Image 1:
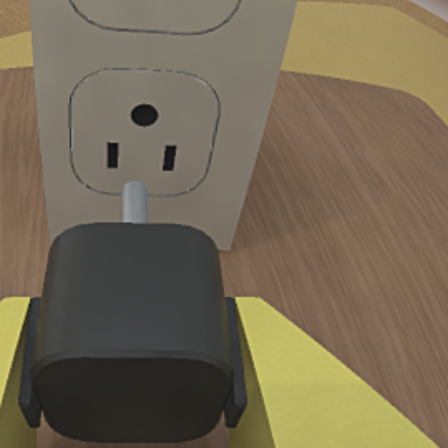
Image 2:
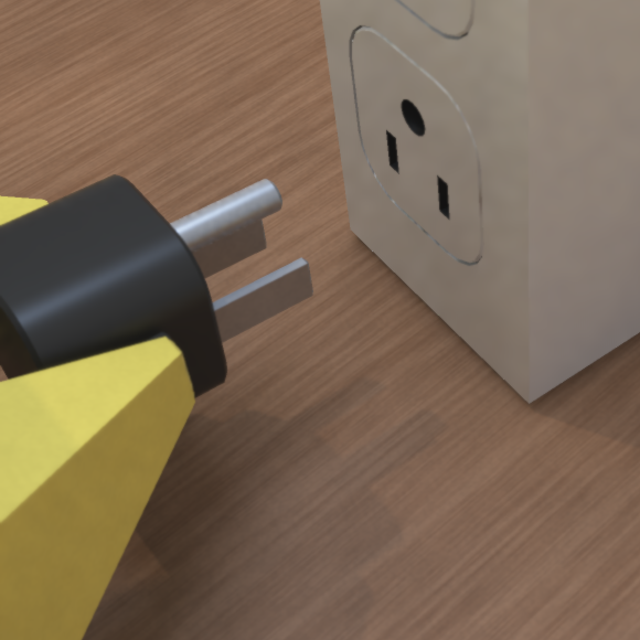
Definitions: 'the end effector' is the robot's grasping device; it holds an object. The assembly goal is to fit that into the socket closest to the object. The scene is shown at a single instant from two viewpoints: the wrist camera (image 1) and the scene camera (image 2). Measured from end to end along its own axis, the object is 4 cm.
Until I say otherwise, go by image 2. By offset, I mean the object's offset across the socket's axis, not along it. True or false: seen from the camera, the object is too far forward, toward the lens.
False
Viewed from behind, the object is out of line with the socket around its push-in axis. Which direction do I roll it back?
Clockwise
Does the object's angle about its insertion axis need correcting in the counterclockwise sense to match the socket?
No.
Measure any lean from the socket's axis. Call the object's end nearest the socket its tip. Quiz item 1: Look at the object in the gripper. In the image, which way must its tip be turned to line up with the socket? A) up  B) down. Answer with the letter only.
A
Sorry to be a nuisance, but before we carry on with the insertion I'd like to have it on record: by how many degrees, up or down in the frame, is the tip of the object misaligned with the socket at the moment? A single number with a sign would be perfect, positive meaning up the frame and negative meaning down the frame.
-2°
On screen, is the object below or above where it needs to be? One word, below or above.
below
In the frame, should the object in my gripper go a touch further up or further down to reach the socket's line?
up
